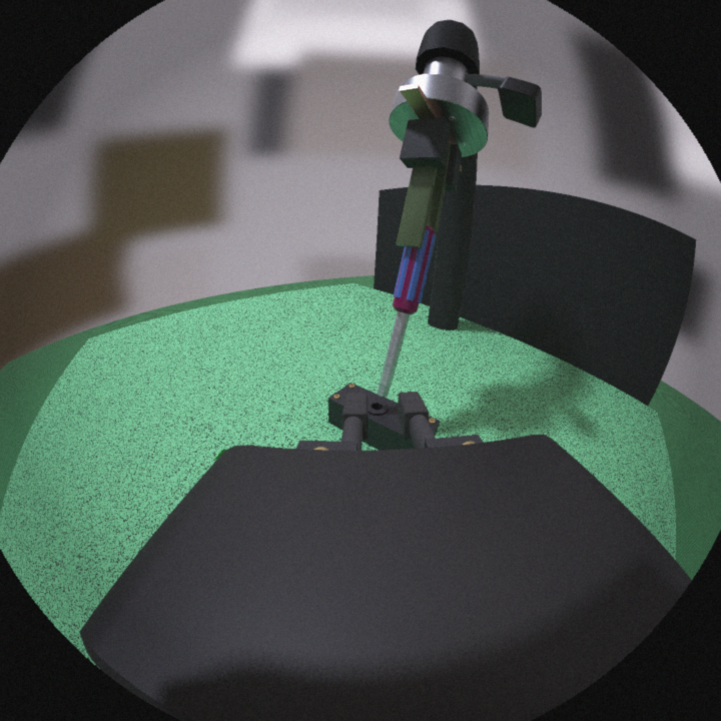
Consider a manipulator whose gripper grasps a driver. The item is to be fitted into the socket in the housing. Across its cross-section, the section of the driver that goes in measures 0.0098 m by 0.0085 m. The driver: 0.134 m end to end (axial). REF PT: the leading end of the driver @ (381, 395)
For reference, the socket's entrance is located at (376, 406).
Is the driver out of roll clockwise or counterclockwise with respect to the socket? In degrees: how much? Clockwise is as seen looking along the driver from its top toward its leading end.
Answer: Unclear from this view: somewhere between 27° clockwise and 5° counterclockwise. A closer look or another angle would help.
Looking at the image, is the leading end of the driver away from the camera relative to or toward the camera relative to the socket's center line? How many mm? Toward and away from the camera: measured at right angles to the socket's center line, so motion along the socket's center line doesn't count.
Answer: toward, 2 mm
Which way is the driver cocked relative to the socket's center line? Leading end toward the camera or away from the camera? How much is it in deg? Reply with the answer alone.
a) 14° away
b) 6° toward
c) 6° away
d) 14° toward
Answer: d
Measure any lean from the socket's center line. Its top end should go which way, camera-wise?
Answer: Toward the camera.
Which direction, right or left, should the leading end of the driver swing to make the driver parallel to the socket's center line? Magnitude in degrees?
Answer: right, 8°
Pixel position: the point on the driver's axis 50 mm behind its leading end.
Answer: (398, 334)
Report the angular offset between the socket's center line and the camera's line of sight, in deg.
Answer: 52°
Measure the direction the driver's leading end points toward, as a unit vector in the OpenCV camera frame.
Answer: [-0.22, 0.95, 0.24]
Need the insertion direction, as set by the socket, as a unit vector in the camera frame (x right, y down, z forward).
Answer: [-0.04, 0.89, 0.46]
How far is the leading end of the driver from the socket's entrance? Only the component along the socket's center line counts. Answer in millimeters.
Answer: 13 mm
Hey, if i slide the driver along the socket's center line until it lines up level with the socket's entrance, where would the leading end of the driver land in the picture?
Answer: (380, 407)
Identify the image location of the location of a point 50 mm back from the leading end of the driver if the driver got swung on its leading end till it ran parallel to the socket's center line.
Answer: (388, 336)
